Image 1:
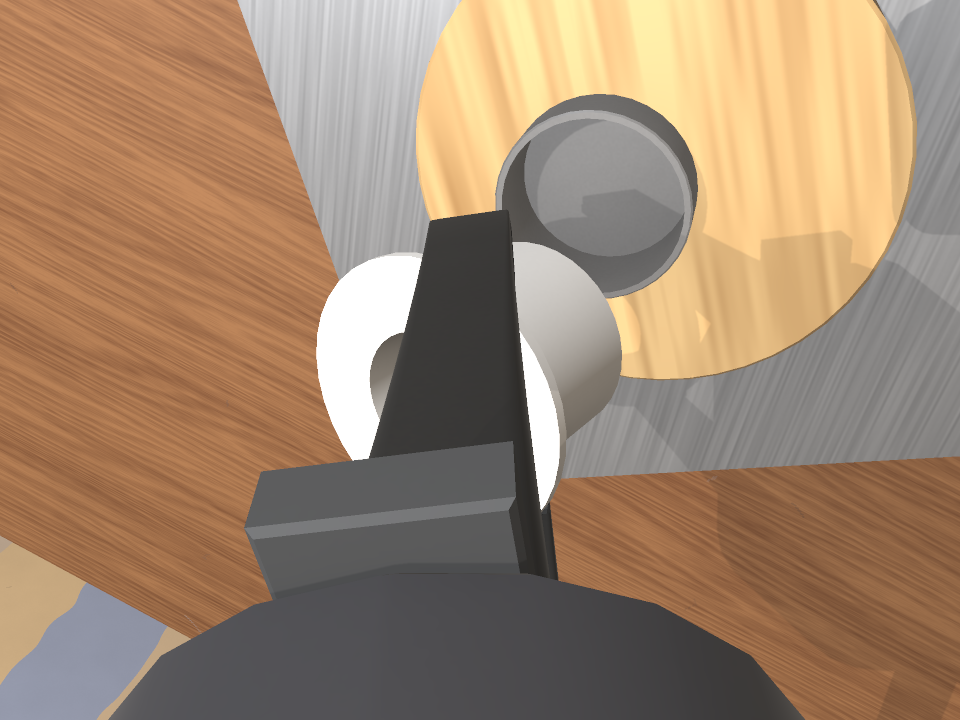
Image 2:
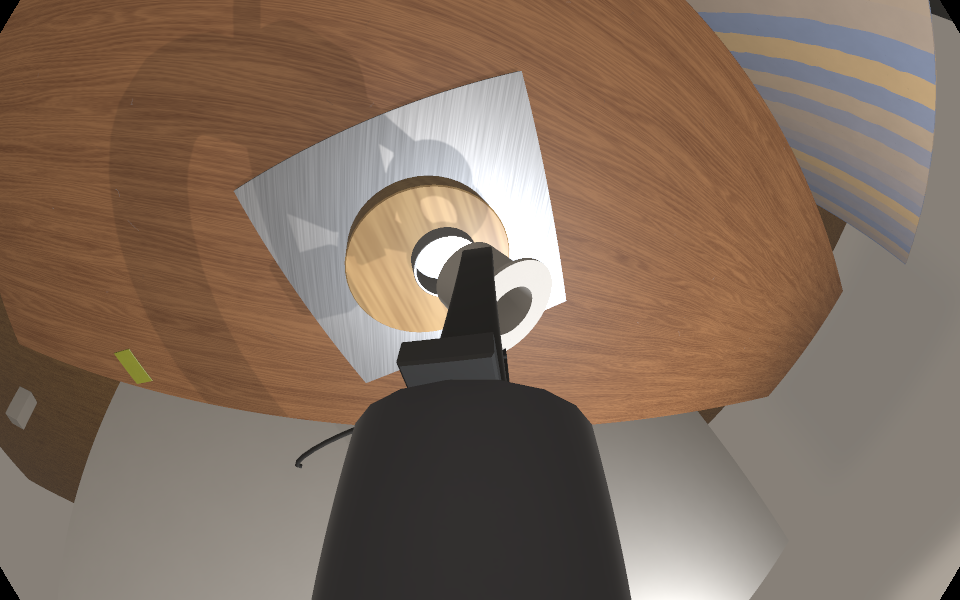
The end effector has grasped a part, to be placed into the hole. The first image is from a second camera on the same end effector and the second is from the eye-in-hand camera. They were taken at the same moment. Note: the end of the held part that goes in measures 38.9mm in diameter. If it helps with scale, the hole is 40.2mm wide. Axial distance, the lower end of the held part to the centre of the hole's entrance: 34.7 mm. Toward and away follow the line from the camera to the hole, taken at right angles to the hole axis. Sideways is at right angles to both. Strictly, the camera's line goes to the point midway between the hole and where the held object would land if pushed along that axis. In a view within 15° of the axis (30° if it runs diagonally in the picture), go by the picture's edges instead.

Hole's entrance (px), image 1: [590, 210]
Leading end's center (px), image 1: [533, 337]
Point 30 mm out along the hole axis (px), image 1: [563, 265]
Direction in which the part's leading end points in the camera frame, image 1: [0.59, -0.36, 0.73]
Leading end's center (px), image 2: [469, 276]
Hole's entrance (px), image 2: [448, 268]
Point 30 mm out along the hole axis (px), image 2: [459, 295]
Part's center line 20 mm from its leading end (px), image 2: [493, 296]
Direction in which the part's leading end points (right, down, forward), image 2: [-0.59, -0.52, 0.62]
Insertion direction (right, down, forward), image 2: [-0.28, -0.56, 0.78]
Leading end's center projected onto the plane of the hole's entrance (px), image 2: [454, 246]
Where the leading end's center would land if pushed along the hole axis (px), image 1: [567, 266]
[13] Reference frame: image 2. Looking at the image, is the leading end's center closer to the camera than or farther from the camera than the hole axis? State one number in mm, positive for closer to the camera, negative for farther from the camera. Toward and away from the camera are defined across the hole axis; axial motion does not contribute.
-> 12
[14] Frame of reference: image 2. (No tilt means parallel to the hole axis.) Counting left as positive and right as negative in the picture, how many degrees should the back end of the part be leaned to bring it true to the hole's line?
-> 18°
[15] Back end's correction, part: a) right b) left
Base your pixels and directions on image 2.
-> b
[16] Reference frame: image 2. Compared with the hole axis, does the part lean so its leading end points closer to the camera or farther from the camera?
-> Closer
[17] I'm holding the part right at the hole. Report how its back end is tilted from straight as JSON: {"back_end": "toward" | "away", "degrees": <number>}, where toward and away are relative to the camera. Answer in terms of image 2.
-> {"back_end": "away", "degrees": 10}
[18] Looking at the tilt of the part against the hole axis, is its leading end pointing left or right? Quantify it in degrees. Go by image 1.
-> 20° right
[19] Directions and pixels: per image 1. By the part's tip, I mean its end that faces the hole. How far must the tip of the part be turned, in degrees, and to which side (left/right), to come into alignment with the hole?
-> 20 degrees, left
